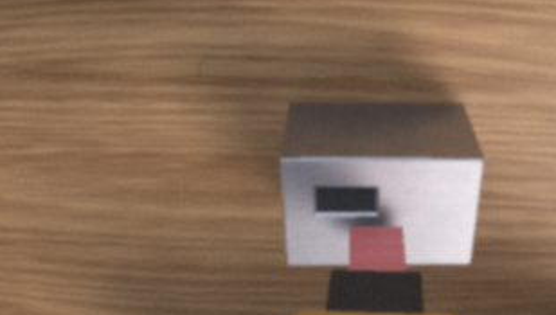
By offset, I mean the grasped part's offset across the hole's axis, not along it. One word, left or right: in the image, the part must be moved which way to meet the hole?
left
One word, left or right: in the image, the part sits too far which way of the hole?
right
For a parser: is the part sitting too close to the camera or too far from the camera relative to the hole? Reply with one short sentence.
It is too far from the camera.
